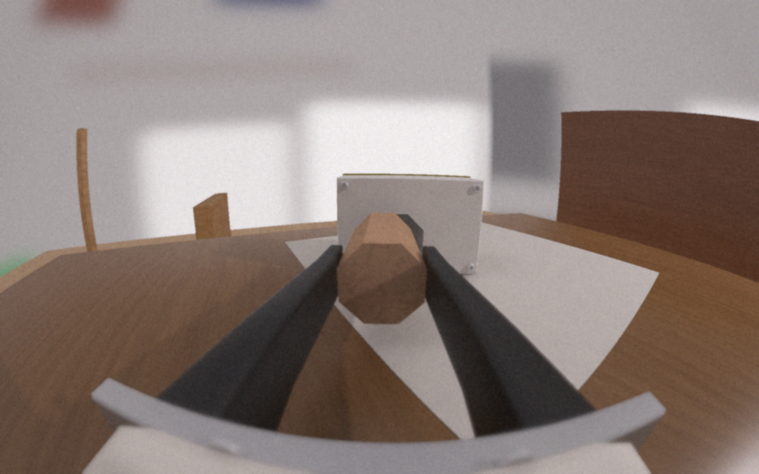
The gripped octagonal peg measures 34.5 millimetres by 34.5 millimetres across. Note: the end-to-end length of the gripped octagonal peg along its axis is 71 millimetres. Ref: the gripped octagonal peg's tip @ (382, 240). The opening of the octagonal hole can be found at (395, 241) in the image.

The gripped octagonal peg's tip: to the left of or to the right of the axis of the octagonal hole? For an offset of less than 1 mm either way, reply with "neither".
left

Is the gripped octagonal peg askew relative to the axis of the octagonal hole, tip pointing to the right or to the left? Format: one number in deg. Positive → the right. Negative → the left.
0

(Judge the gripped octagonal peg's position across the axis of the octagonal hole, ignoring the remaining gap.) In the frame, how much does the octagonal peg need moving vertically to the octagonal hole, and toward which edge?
4.6 mm, toward the bottom edge

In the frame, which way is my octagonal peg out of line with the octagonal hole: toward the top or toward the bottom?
top

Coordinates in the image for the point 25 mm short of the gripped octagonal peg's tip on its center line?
(382, 251)

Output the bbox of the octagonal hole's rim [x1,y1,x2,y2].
[367, 213, 423, 267]

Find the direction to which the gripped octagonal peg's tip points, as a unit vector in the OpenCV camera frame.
[0.02, -0.24, 0.97]
